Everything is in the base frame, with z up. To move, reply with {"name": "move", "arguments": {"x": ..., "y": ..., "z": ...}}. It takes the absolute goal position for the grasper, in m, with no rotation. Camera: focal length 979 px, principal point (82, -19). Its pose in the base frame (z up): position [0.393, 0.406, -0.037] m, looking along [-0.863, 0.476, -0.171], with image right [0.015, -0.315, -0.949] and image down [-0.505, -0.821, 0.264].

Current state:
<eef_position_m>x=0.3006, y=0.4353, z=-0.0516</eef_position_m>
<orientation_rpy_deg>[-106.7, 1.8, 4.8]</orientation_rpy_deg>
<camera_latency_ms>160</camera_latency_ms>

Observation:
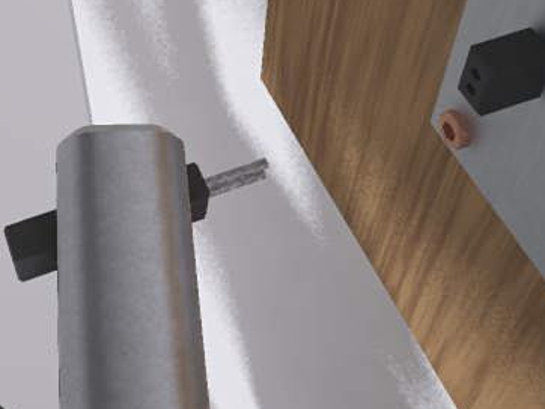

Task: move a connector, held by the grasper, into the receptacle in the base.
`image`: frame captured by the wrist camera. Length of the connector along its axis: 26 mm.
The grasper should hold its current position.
{"name": "move", "arguments": {"x": 0.3006, "y": 0.4353, "z": -0.0516}}
